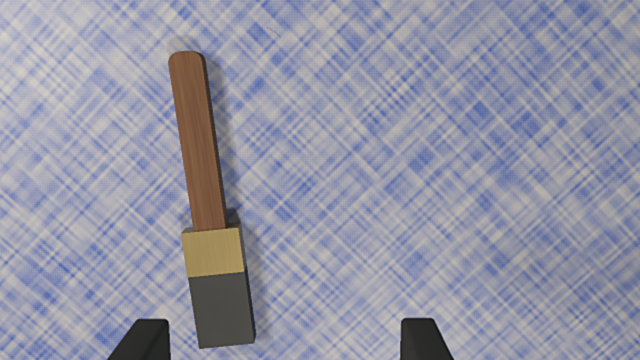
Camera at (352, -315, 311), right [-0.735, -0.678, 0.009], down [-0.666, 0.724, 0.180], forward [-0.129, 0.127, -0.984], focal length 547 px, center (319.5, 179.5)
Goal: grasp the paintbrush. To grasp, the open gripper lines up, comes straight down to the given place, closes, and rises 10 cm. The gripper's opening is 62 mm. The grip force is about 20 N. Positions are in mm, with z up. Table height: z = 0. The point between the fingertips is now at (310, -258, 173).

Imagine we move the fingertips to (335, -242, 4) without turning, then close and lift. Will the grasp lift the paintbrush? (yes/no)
no

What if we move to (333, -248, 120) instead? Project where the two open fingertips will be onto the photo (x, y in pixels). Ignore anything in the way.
(142, 253) and (313, 252)

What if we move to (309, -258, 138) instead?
(201, 298) and (387, 297)

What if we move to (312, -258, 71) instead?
(225, 234) and (362, 234)

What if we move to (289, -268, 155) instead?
(261, 336) and (463, 335)

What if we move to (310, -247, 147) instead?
(169, 329) and (362, 329)

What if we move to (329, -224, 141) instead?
(86, 333) and (273, 332)
